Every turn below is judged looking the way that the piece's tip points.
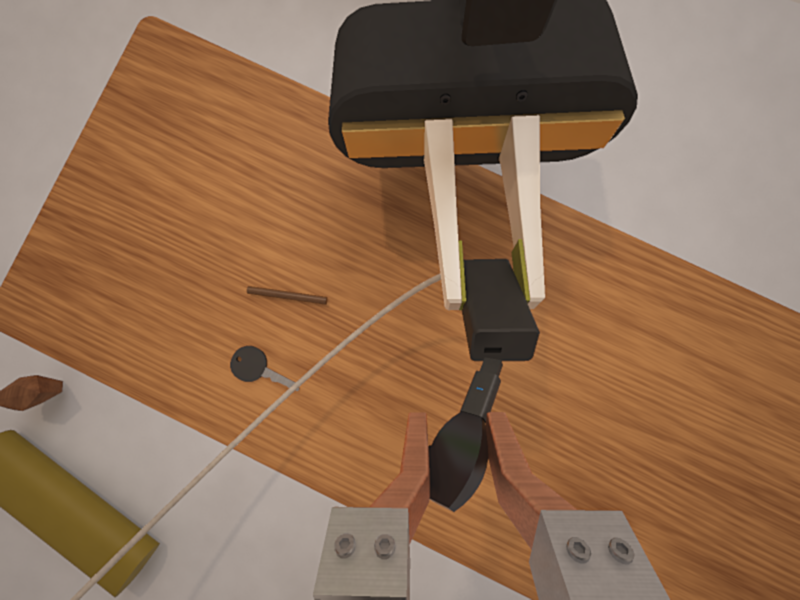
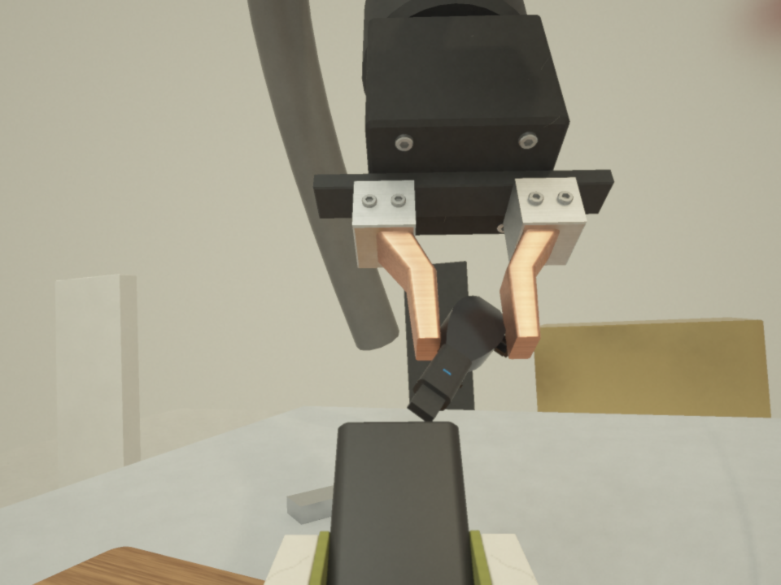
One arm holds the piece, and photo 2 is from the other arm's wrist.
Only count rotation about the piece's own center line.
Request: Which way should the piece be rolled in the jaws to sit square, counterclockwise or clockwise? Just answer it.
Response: clockwise
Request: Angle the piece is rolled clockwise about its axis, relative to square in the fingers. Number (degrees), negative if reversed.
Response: -27
